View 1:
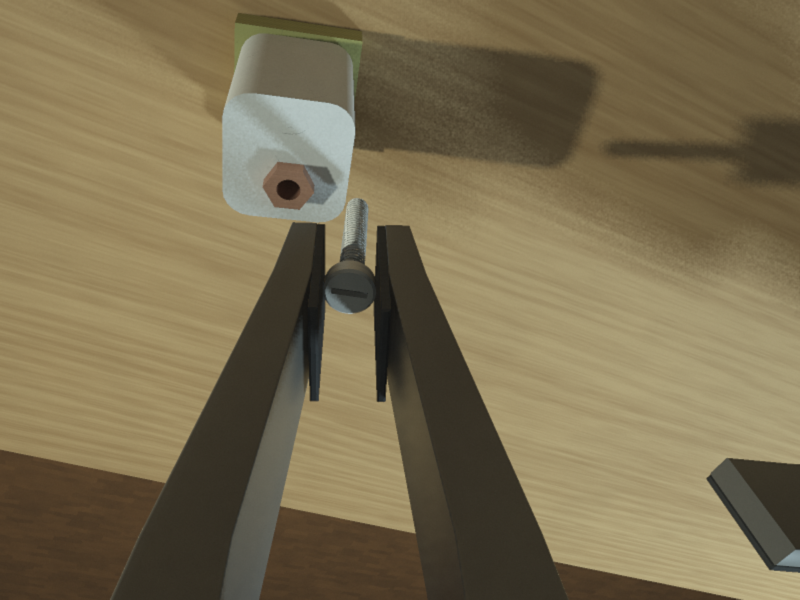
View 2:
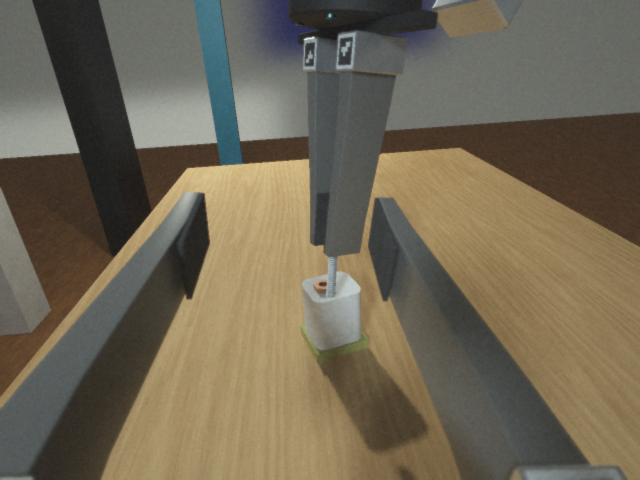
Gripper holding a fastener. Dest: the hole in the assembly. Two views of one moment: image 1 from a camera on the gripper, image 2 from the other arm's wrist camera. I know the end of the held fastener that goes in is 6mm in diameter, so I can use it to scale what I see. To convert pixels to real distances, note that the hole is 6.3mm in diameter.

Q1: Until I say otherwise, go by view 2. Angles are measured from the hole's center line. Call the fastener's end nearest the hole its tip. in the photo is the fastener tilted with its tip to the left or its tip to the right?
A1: left

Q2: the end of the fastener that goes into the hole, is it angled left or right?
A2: left

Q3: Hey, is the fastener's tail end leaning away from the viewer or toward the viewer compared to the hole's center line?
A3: Away

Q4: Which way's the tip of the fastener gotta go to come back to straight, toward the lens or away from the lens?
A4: Away

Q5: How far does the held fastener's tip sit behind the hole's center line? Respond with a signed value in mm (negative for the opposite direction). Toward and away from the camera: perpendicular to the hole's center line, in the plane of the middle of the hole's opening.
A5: -18

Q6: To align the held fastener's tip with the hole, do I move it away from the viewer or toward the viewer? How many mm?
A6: Away, 18 mm
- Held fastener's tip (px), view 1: (357, 207)
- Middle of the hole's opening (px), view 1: (288, 190)
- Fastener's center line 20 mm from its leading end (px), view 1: (354, 242)
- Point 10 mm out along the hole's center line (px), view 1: (286, 211)
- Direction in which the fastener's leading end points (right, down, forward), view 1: [-0.01, -0.54, 0.84]
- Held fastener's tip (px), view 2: (330, 296)
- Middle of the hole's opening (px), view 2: (323, 284)
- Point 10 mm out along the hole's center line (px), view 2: (322, 271)
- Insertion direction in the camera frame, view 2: [0.06, 0.90, 0.43]
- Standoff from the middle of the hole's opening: 2 mm
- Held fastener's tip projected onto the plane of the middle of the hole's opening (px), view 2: (330, 298)
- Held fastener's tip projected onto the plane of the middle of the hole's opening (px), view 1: (357, 204)

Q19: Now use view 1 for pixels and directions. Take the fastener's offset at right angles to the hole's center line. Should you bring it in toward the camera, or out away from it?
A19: In toward the camera

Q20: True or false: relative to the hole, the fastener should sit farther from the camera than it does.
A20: False

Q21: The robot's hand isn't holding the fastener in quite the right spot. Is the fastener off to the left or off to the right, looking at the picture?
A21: It's off to the right.

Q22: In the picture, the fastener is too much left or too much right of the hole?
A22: Too much right
